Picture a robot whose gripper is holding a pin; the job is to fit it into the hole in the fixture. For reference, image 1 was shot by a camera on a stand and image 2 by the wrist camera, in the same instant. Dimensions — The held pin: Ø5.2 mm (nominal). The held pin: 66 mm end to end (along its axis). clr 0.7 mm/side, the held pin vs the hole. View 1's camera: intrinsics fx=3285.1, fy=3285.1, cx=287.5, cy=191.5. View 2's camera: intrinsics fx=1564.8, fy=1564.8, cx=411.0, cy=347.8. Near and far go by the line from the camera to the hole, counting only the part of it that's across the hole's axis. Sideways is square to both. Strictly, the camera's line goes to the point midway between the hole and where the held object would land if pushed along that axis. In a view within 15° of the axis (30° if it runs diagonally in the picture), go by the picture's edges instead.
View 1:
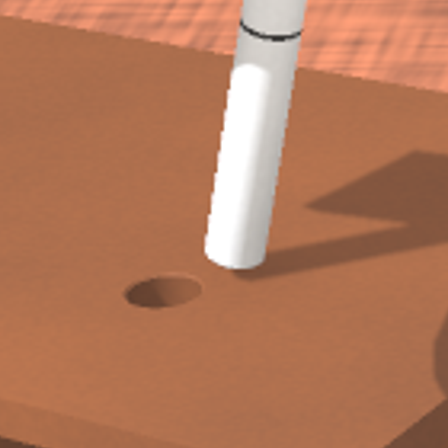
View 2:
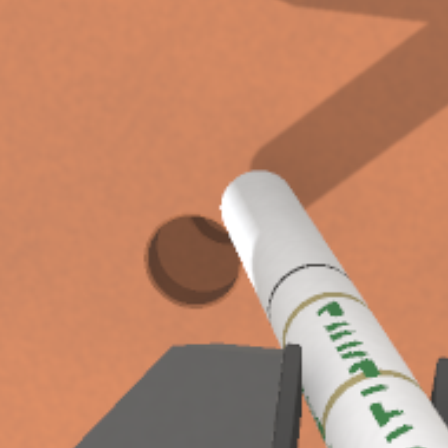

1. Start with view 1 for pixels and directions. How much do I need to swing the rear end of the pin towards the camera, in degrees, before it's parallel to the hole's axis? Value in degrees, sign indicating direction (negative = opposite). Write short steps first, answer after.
If it were straight, the pin would be seen about 66° from end-on
It's seen about 58° from end-on
Its rear end leans 66 - 58 = 8° towards the camera, so its tip points away from the camera
Answer: -8
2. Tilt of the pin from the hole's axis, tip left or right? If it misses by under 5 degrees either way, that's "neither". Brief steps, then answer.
Tip at (234, 255)
20 mm back along its center line: (266, 56)
If it were straight, that would be at (211, 43)
The difference has a component of 51.8 px right
At about 11.75 px/mm, that's 51.8 / 11.75 = 4.4 mm
Its rear end leans asin(4.4 / 20) = 13° that way, so its tip points left
Answer: Left
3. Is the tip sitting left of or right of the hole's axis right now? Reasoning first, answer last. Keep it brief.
Tip at (234, 255), hole at (164, 290)
Gap along the axis ≈ 1.7 mm
Pushed straight in, it lands at (236, 272)
Its miss has a component of 73.7 px right
Scale that way ≈ 11.4 px/mm
Offset = 73.7 / 11.4 = 6.5 mm
Answer: Right
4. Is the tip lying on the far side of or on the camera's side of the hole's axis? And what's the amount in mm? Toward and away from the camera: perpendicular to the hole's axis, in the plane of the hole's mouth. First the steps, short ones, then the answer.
View 1: tip at (234, 255), hole at (164, 290)
View 2: tip at (257, 206), hole at (193, 261)
Let g be the gap along the axis, d the offset away from view 1's camera, and s the offset to the right in view 1
s ≈ 6.5 mm
In view 1 it looks 2.4 mm out along the axis: 0.91 g + 0.42 d - 0.01 s = 2.4
In view 2 it looks 1.7 mm across the axis (right is positive): -0.85 d + 0.52 s = 1.7
Solving: g = 1.8 mm, d = 2.0 mm
Answer: 2.0 mm to the far side
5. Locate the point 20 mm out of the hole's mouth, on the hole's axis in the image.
(139, 78)
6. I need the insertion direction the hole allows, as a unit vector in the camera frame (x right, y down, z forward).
[0.09, 0.91, 0.40]
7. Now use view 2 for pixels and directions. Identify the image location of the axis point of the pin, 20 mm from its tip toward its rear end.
(305, 292)
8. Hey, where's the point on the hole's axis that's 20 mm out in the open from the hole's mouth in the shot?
(138, 347)
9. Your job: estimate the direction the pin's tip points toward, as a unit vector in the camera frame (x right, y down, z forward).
[-0.23, -0.33, 0.91]
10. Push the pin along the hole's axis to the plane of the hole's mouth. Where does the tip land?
(260, 200)
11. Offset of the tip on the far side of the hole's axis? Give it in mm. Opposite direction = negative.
-6.5
